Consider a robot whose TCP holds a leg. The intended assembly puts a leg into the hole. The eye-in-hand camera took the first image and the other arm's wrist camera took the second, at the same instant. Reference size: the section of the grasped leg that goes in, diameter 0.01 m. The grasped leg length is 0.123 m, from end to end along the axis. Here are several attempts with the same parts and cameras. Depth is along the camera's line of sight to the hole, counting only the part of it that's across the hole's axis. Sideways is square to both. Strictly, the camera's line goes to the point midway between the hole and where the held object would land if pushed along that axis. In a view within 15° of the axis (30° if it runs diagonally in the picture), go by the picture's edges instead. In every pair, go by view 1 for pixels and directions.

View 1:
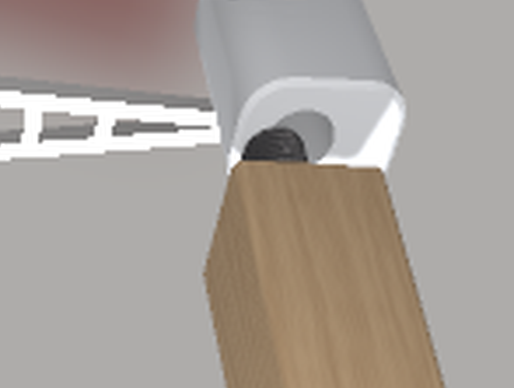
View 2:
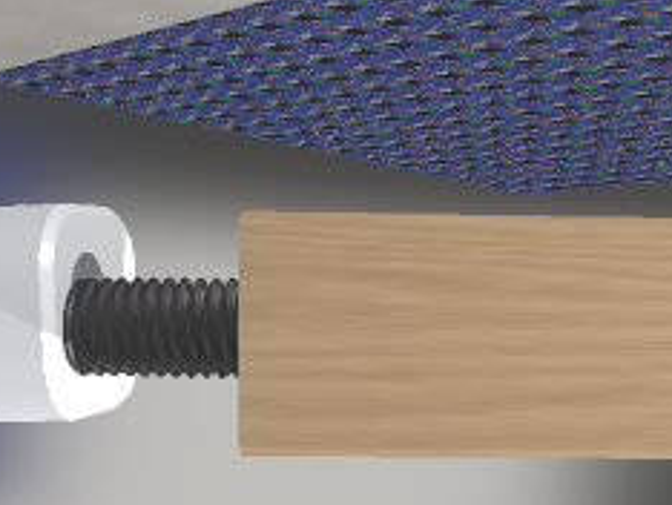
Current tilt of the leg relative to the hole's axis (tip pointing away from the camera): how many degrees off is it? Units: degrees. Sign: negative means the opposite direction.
-2.3
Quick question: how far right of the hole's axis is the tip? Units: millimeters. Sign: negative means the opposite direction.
-4.5
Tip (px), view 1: (272, 152)
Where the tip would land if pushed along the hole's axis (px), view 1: (271, 150)

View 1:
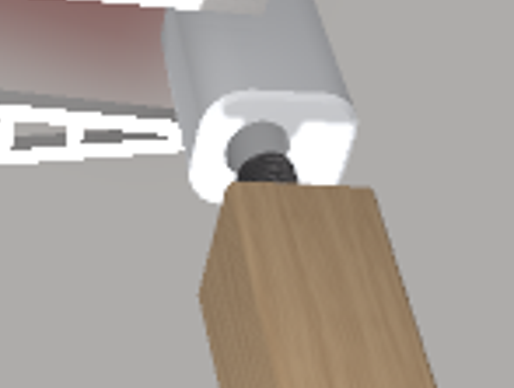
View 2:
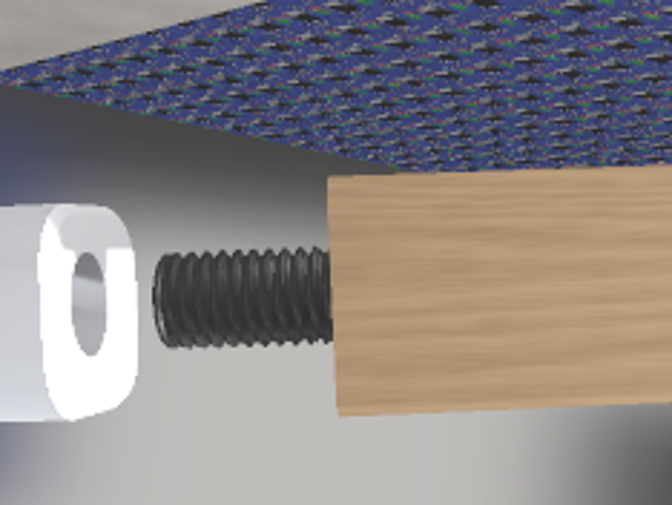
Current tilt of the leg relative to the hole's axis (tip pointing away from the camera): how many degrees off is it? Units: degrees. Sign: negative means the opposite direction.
0.0
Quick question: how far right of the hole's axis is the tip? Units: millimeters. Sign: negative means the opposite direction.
0.0
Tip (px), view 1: (264, 177)
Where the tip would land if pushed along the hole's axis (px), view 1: (257, 150)

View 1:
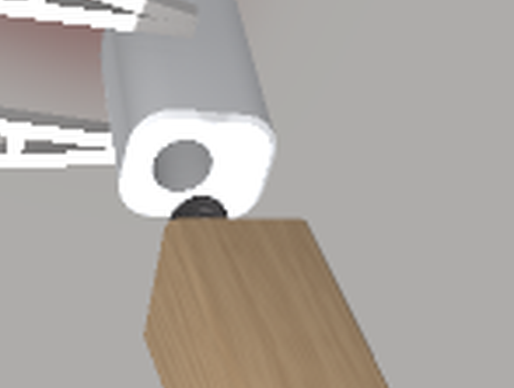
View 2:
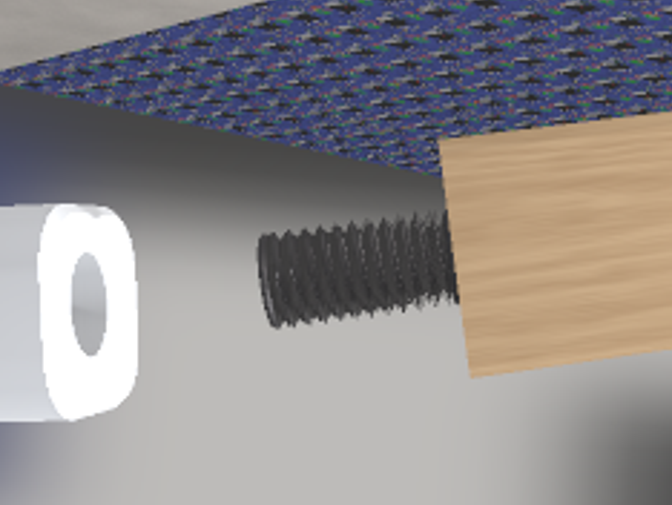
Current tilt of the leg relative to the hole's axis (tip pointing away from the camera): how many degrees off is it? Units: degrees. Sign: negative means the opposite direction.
2.9
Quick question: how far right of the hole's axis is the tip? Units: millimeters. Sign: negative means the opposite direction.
0.6
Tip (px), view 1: (196, 220)
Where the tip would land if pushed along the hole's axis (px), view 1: (184, 158)
